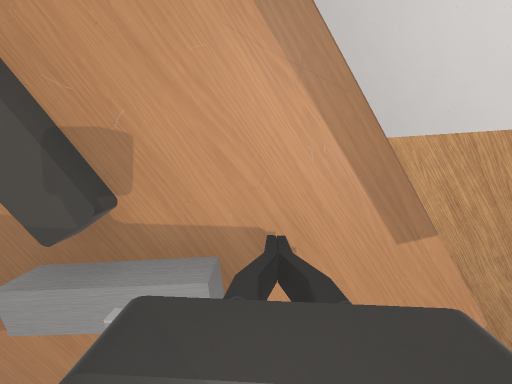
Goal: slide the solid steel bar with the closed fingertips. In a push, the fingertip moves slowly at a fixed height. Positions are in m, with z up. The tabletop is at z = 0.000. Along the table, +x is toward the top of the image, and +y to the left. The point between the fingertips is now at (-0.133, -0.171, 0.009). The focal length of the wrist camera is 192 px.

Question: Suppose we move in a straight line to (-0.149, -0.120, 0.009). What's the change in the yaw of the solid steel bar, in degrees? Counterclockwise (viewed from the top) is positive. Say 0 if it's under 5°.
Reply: 0
